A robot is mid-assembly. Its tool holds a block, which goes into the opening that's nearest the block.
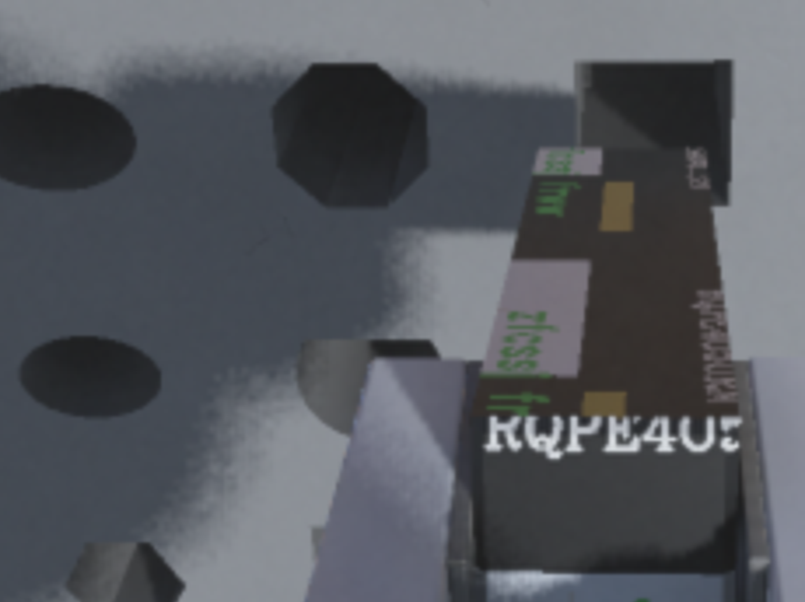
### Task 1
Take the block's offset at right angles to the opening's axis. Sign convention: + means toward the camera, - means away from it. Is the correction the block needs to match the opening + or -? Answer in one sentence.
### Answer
The correction is +.
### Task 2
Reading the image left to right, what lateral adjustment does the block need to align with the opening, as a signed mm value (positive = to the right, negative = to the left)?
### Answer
+3.6 mm
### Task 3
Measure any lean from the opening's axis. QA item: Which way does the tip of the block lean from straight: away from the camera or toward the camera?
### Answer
The tip leans 10° away from the camera.
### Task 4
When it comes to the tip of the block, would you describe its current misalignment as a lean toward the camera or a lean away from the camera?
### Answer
Away
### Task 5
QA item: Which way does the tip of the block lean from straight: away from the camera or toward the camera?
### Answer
The tip leans 10° away from the camera.
